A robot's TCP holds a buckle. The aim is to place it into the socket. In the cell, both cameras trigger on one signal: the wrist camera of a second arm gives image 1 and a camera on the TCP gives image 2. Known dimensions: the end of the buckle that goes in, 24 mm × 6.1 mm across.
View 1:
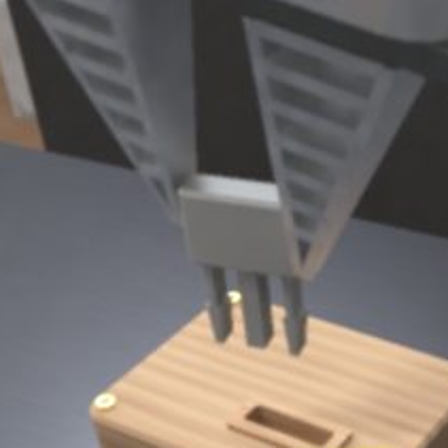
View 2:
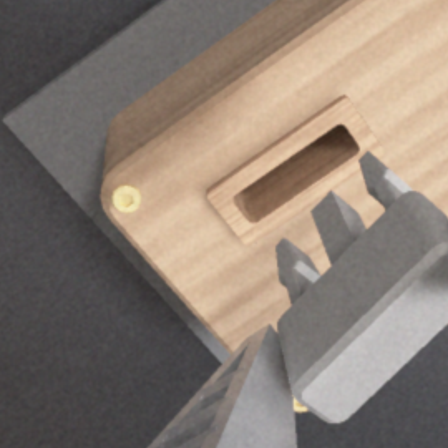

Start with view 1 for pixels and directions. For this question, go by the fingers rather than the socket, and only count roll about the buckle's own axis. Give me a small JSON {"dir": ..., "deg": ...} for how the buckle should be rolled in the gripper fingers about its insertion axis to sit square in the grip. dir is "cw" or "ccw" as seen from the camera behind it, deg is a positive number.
{"dir": "cw", "deg": 12}
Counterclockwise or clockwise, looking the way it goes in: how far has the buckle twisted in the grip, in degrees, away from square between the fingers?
counterclockwise, 12 degrees
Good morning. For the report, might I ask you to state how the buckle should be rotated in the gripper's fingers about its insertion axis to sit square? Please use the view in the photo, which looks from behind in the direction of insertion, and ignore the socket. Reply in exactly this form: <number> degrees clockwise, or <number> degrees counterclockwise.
12 degrees clockwise
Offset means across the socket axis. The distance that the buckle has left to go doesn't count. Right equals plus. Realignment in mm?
4.4 mm
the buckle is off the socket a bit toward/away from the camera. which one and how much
away, 1.2 mm
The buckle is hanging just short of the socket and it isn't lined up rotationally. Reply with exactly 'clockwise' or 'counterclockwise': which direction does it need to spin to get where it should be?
clockwise
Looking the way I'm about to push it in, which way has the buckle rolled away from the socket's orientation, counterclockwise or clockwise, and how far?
Counterclockwise, 13°.
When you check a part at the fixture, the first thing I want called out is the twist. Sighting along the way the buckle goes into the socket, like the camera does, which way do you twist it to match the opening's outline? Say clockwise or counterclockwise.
clockwise
